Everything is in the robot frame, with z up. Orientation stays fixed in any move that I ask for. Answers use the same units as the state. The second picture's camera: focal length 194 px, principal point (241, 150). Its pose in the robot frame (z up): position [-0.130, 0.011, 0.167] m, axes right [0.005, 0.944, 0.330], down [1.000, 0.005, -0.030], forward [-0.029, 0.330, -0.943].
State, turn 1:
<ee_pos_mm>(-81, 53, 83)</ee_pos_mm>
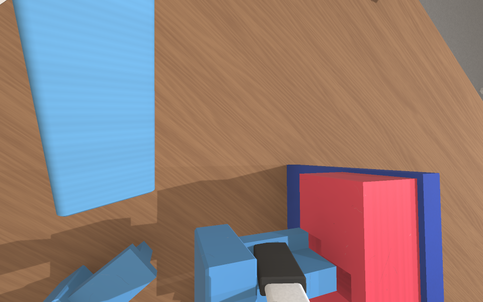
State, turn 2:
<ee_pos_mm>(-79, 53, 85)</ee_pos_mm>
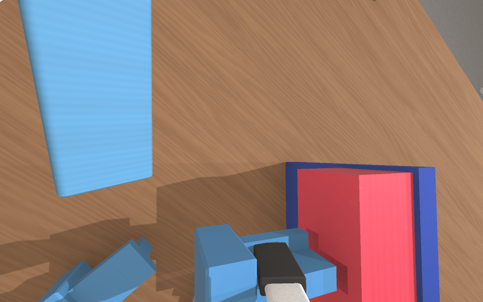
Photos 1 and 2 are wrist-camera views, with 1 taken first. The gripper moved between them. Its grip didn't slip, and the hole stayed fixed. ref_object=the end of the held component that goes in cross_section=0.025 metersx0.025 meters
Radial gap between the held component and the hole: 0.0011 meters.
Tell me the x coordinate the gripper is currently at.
-79 mm
